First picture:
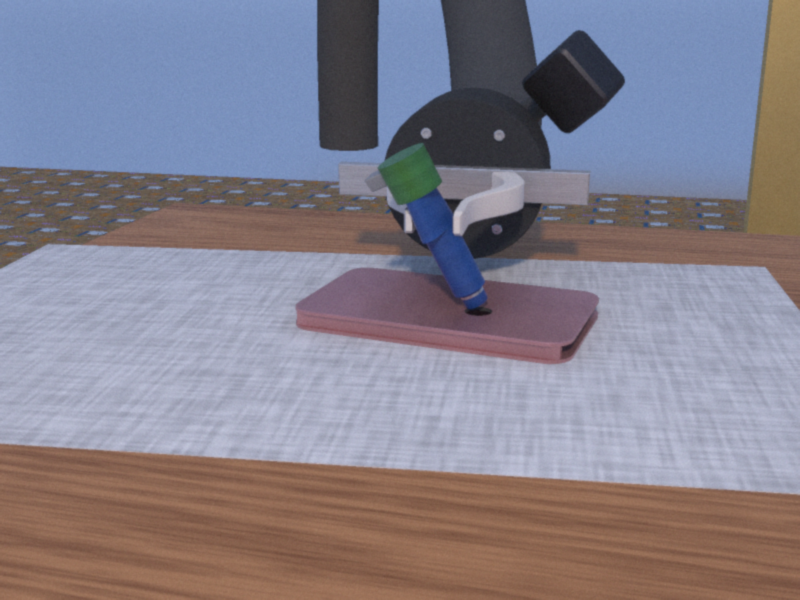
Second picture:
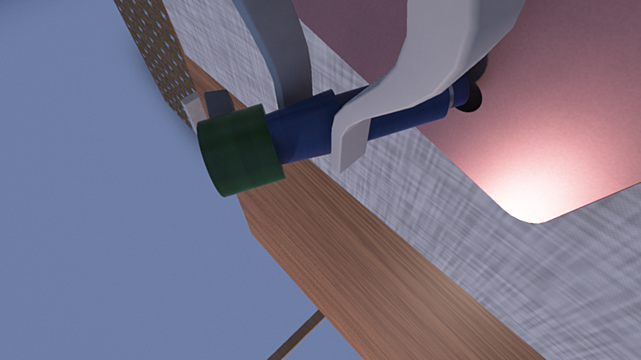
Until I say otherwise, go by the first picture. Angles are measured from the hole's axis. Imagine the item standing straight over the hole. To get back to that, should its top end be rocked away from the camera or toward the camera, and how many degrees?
Away from the camera, 2.9 degrees.

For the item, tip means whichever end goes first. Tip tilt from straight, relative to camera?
2.9° away from the camera.

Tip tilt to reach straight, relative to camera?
2.9° toward the camera.

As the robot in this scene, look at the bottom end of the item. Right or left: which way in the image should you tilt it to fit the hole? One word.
left

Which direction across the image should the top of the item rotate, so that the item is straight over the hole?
Right

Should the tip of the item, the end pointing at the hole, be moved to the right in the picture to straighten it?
No

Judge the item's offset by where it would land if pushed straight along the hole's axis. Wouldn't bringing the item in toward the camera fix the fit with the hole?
Yes

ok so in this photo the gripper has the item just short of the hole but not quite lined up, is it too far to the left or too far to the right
too far to the left
